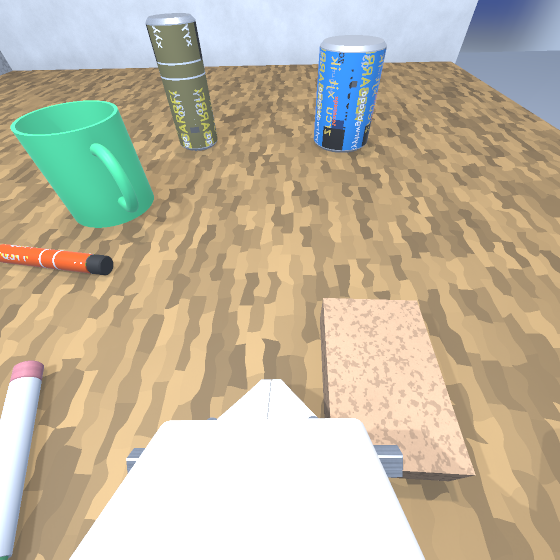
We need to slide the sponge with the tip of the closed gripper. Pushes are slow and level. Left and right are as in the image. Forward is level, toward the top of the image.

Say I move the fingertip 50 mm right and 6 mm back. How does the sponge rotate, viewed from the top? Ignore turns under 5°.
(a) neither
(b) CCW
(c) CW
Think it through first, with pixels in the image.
The push goes from (271, 382) to (363, 392).
In the image, it goes mostly right.
The center of mass is at (377, 376).
The push's line passes below the center of mass.
Pushing right, below the center of mass, turns it counterclockwise.
Answer: b
